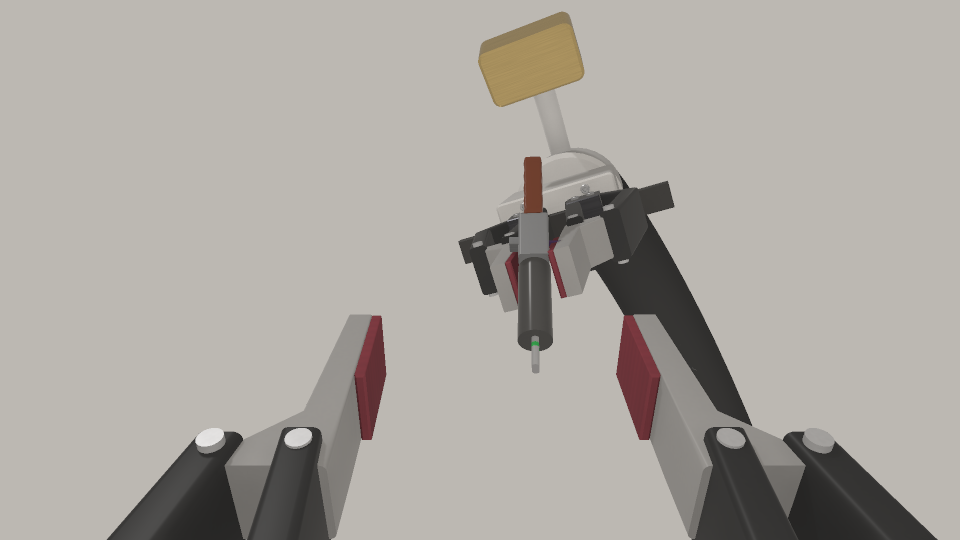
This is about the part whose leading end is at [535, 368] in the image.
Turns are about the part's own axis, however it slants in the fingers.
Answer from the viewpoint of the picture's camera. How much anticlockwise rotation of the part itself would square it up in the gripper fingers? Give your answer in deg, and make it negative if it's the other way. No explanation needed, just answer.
16
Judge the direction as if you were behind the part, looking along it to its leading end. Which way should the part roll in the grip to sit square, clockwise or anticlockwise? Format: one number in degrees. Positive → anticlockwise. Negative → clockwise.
-16
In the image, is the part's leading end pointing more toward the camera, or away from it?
Toward
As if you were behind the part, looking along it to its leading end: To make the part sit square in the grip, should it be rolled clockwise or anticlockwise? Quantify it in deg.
16° clockwise
